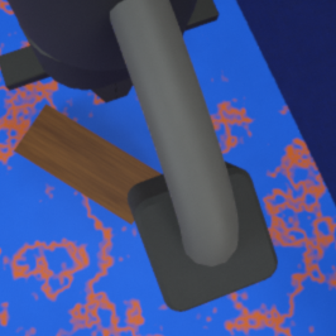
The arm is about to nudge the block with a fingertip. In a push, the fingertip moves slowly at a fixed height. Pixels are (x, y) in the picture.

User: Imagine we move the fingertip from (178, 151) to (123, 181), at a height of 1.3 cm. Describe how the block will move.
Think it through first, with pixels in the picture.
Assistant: In the picture, it goes mostly left.
The center of mass is at (89, 164).
The push's line passes below the center of mass.
Pushing left, below the center of mass, turns it clockwise.
Answer: It slides, and turns clockwise by about 25° (seen from above).
